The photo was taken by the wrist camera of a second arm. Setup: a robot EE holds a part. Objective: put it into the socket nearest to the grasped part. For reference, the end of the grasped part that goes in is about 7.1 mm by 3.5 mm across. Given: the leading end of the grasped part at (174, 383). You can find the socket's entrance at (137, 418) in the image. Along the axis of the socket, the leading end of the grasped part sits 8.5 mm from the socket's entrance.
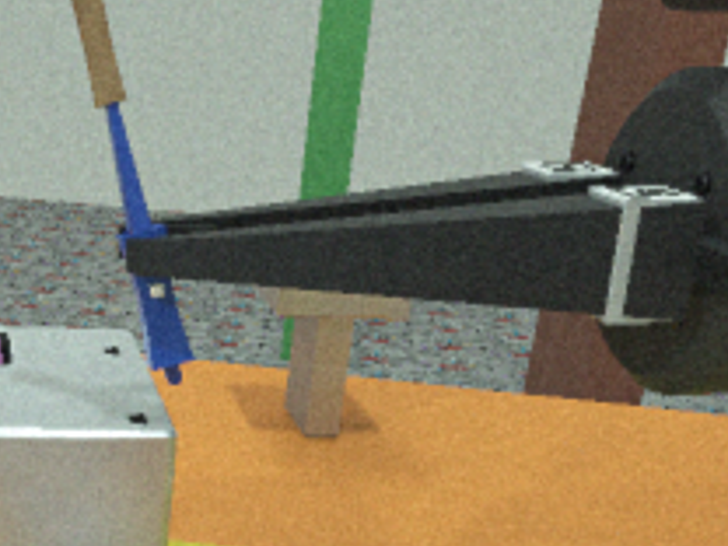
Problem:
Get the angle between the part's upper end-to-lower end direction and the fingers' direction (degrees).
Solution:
103
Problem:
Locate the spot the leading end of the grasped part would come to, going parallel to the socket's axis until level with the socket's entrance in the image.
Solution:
(172, 418)
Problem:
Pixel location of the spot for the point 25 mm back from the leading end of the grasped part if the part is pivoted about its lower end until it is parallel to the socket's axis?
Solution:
(183, 276)
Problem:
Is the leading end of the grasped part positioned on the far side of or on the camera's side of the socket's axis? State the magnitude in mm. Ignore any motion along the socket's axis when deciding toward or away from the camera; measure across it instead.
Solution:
Unclear from this view: somewhere between 6 mm to the camera's side and 5 mm to the far side. I'd look again from closer, or from another side.
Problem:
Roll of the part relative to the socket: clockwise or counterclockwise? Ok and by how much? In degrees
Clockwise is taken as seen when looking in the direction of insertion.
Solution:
Can't tell exactly from this view: probably between 25° clockwise and 29° counterclockwise. A closer look or another angle would help.
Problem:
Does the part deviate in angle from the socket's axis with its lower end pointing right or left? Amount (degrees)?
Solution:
17° right
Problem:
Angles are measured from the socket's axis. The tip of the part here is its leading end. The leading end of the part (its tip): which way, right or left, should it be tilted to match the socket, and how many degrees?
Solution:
Left, 17°
